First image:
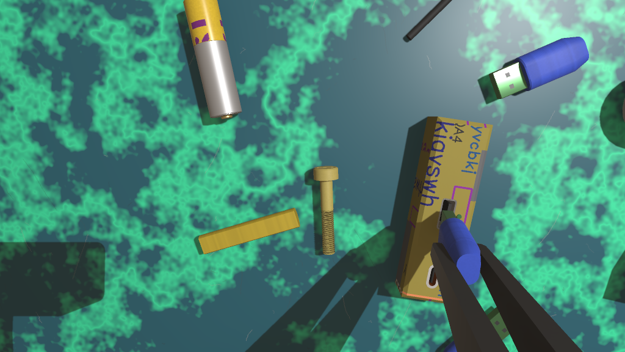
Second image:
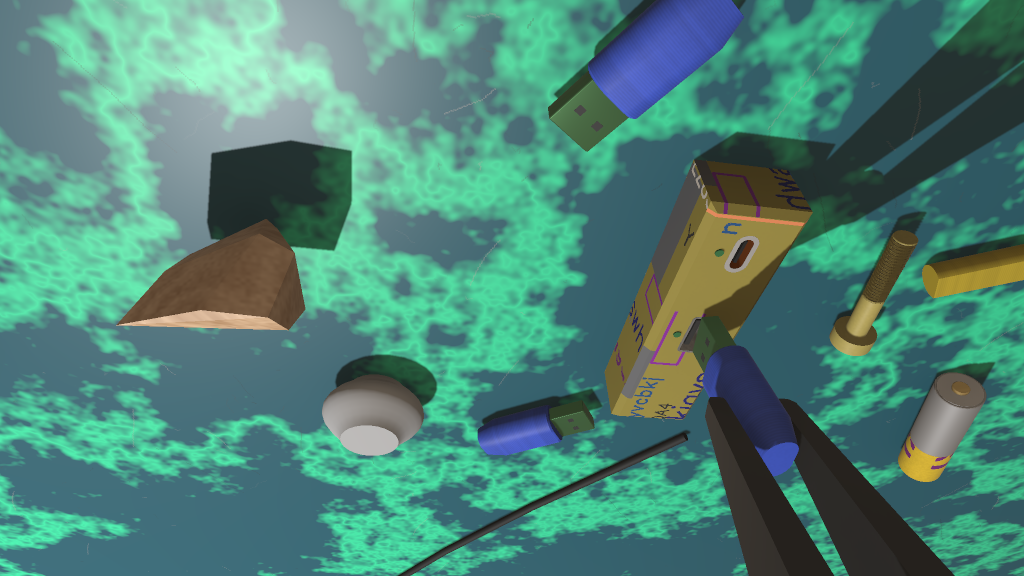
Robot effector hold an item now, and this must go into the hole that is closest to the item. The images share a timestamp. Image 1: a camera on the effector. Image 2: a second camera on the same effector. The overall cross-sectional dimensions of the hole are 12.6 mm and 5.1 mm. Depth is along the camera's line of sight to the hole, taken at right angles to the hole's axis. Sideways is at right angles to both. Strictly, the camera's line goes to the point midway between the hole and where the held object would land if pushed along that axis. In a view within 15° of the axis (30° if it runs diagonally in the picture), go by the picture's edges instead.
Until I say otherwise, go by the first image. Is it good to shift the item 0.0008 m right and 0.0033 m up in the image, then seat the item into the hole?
No. Tilt the item's back end 7° right and 7° up in the image, pivoting on its tip. Turn it 7° clockwise, as seen from its back end. Then make that move, and slide it straight in.

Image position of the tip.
(446, 223)

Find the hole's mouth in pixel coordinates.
(446, 214)

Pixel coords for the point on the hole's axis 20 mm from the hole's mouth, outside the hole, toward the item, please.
(463, 228)

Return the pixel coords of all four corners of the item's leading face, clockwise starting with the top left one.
(442, 210), (453, 210), (449, 236), (439, 236)

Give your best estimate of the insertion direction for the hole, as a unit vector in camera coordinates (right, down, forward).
[0.03, -0.15, 0.99]

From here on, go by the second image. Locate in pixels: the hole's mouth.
(696, 335)

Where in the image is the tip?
(704, 333)

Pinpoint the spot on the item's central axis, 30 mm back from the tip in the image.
(758, 426)

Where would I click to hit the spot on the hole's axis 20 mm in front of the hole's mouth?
(716, 399)

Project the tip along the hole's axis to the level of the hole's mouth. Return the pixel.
(702, 326)

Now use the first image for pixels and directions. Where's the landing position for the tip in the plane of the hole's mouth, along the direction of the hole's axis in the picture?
(444, 222)

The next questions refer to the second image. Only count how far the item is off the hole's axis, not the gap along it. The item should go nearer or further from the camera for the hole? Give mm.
Further, 2.7 mm.

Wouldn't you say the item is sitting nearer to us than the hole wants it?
Yes

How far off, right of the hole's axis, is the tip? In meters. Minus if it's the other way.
0.0020

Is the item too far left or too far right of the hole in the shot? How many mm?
Right, 2.0 mm

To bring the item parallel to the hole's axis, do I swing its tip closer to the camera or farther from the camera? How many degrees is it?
Closer, 4°

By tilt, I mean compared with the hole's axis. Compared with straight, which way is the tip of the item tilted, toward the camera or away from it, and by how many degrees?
Away from the camera, 4°
